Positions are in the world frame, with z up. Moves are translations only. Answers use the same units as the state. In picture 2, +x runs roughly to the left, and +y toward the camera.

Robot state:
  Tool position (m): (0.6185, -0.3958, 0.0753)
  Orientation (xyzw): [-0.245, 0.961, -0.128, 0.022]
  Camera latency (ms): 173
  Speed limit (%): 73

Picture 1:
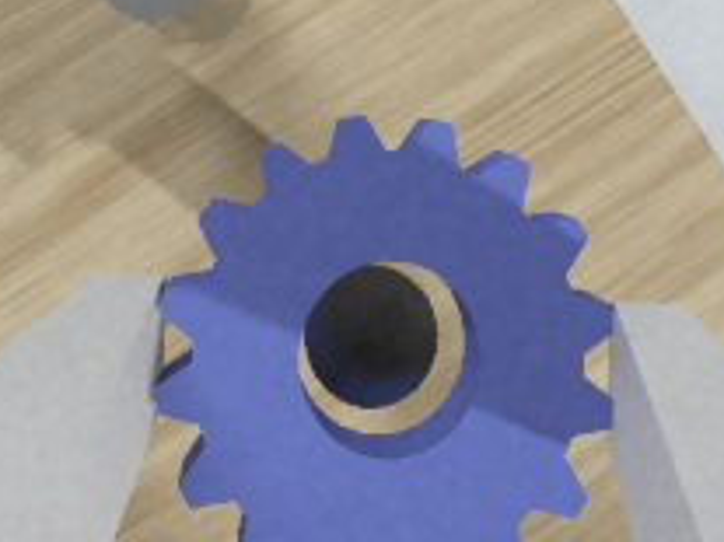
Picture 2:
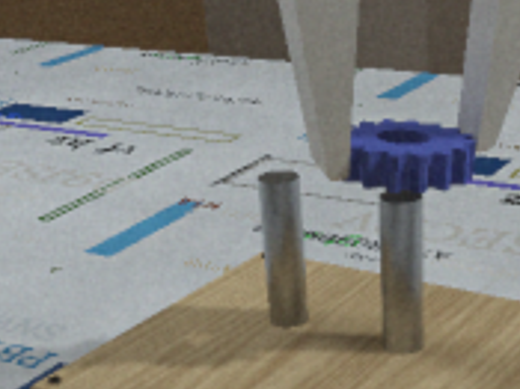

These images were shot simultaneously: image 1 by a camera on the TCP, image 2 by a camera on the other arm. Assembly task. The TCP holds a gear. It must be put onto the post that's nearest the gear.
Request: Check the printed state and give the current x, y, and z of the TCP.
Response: (0.6185, -0.3958, 0.0753)
